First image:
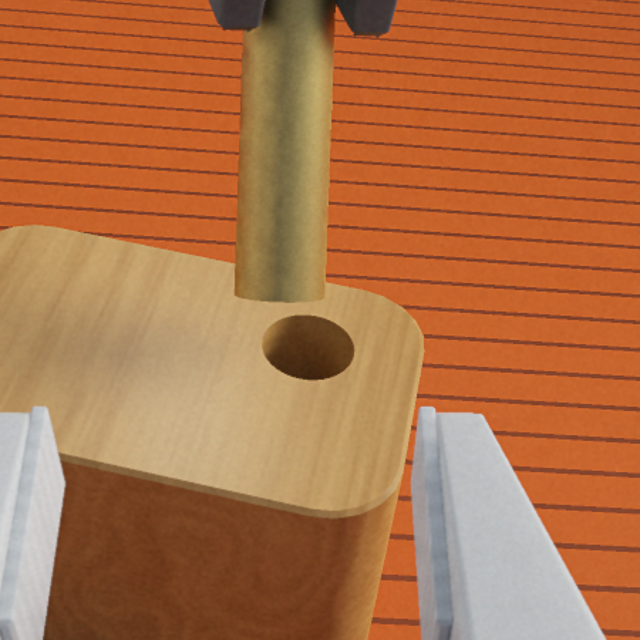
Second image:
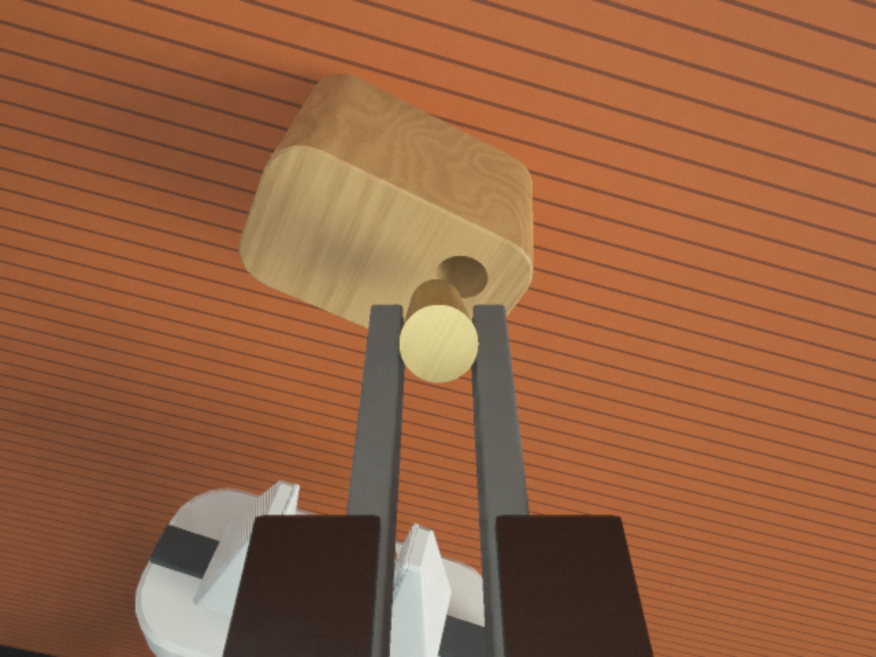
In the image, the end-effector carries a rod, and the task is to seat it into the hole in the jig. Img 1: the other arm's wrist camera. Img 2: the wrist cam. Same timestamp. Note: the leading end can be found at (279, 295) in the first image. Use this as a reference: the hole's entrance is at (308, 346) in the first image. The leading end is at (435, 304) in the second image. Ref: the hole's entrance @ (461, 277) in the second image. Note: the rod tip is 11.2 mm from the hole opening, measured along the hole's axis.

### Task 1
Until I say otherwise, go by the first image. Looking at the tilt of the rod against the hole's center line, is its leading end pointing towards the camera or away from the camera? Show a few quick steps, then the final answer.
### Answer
If it were straight, the rod would be seen about 49° from end-on
It's seen about 82° from end-on
Its rear end leans 82 - 49 = 33° away from the camera, so its leading end points towards the camera
Answer: Towards
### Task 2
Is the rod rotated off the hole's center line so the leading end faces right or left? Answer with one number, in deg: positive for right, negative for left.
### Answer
5
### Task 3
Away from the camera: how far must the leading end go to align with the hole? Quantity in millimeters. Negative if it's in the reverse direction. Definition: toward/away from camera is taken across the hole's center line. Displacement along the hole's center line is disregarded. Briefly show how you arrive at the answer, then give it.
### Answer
The first image: leading end at (279, 295), hole at (308, 346)
The second image: leading end at (435, 304), hole at (461, 277)
Let g be the gap along the axis, d the offset away from the first image's camera, and s the offset to the right in the first image
s ≈ -5.0 mm
In the first image it looks 6.5 mm out along the axis: 0.73 g + 0.69 d + 0.01 s = 6.5
In the second image it looks 7.5 mm out along the axis: 0.6 g - 0.77 d + 0.21 s = 7.5
Solving: g = 11.2 mm, d = -2.4 mm
Answer: 2.4
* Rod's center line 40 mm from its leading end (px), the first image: (289, 10)
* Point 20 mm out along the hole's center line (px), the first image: (322, 241)
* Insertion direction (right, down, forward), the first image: [-0.10, 0.80, 0.59]
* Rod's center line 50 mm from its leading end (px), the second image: (438, 336)
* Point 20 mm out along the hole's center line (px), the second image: (455, 327)
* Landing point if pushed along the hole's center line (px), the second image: (440, 277)
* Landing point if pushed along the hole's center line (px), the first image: (272, 353)
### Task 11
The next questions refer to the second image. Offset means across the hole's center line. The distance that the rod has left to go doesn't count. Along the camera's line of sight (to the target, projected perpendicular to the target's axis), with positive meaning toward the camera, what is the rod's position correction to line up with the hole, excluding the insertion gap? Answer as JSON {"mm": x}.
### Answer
{"mm": 1.1}
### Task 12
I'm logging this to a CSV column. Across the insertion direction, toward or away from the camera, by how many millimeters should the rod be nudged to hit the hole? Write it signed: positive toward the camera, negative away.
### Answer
1.1
